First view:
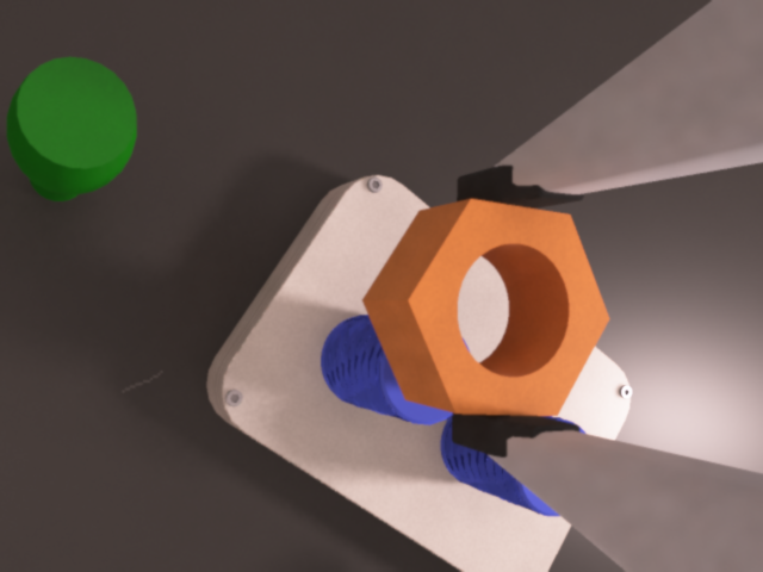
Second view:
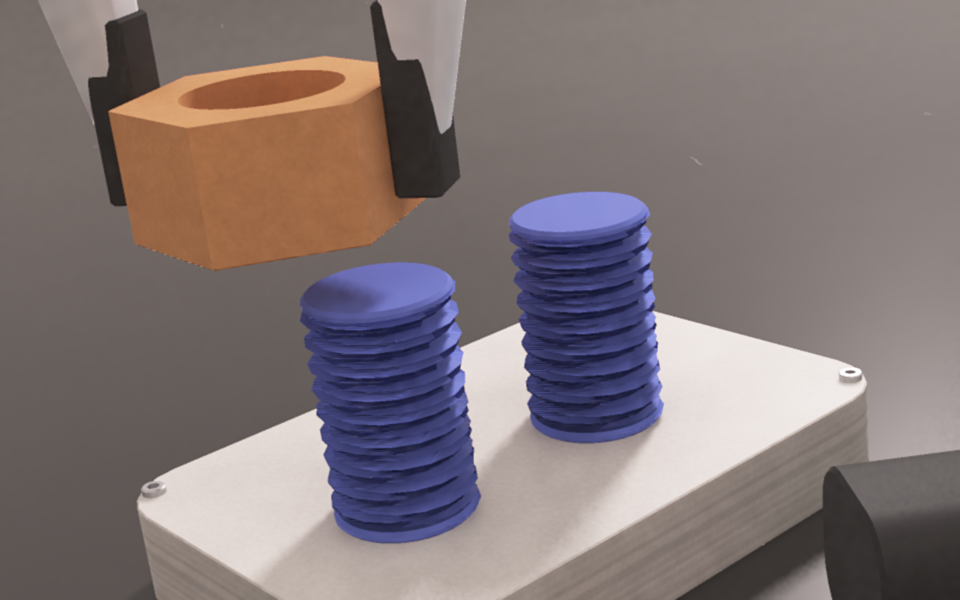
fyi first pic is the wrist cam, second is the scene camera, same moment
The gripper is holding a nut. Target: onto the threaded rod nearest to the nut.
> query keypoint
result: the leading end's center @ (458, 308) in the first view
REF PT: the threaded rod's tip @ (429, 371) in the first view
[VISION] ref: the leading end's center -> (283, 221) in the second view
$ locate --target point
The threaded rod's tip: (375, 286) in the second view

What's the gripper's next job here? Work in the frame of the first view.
Shift the nut 13.9 mm down in the image. Then push it straight on.
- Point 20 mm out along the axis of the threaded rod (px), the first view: (477, 380)
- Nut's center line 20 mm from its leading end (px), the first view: (514, 310)
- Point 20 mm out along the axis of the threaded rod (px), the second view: (357, 157)
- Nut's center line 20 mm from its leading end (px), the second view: (262, 91)
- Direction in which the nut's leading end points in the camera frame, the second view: [0.11, 0.93, 0.34]
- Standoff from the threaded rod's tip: 10.1 mm
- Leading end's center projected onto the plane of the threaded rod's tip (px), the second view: (293, 284)
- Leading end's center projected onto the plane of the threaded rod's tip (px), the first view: (435, 308)
